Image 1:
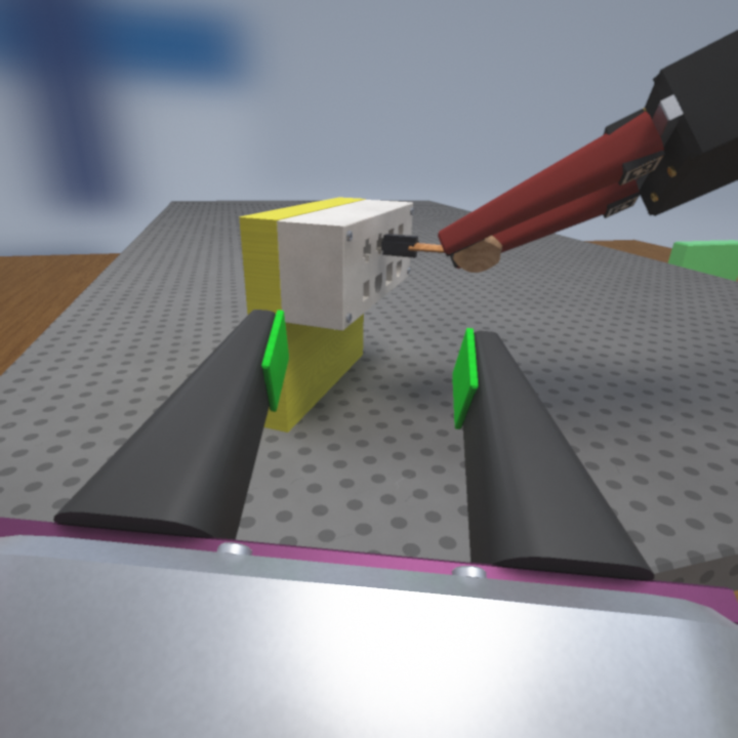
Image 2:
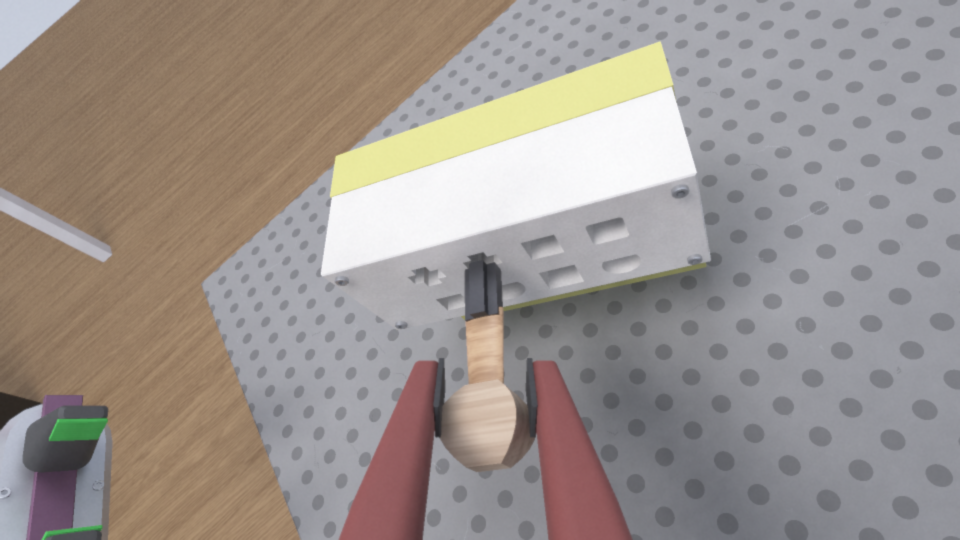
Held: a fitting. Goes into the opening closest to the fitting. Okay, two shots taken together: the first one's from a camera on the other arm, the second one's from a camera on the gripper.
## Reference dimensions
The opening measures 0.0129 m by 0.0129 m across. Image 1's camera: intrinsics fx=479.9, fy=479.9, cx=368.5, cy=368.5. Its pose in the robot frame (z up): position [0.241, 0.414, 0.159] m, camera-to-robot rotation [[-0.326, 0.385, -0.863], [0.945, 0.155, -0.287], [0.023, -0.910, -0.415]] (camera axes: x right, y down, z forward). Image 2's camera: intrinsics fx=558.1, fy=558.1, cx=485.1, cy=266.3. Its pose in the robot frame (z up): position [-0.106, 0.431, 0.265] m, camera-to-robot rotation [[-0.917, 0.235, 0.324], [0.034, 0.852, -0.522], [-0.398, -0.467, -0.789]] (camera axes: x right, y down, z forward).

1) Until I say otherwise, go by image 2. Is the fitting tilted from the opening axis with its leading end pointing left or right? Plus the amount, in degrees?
0°
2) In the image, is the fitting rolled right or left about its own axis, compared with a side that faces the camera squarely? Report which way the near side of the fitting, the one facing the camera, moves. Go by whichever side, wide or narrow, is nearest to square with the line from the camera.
left
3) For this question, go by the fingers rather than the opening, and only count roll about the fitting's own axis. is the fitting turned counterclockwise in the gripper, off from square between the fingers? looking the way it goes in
yes
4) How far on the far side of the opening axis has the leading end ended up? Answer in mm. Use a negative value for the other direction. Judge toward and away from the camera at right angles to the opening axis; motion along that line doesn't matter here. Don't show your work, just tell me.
-0.2
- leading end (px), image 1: (384, 244)
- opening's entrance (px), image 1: (379, 244)
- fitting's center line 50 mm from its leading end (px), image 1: (467, 251)
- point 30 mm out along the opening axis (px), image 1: (428, 248)
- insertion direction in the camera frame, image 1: [-0.94, -0.16, 0.29]
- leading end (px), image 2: (482, 268)
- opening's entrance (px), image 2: (482, 262)
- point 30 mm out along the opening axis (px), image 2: (484, 339)
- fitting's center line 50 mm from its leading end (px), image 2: (486, 406)
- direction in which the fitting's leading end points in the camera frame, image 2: [-0.03, -0.85, 0.52]
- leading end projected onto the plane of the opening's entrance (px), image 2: (482, 262)
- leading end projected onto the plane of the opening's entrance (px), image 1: (379, 243)
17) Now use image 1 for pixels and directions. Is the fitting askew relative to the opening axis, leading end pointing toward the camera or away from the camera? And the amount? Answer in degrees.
0°
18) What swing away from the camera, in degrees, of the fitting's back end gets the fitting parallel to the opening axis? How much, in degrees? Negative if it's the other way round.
0
